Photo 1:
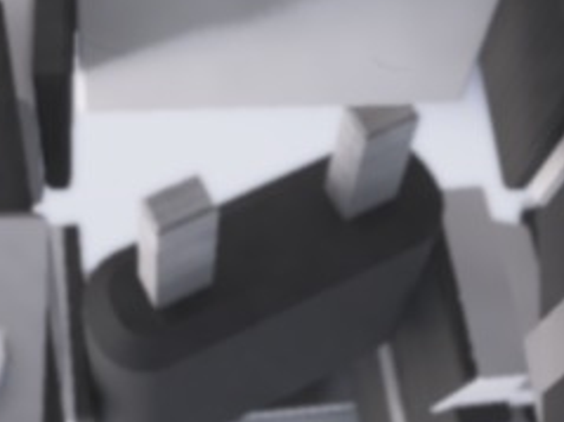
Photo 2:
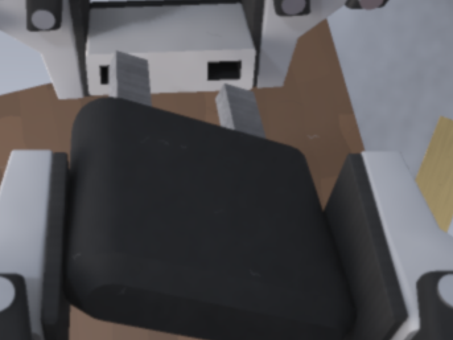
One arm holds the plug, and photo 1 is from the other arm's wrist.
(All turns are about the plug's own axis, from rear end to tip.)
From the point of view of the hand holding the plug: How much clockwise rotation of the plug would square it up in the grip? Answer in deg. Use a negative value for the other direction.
-19
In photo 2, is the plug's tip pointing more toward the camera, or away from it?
Away
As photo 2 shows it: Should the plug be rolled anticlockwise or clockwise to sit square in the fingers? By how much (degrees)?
19° anticlockwise
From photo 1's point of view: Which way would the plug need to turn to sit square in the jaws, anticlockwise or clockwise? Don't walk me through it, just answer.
Clockwise
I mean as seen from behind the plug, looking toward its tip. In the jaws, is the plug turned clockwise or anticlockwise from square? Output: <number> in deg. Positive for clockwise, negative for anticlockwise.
19
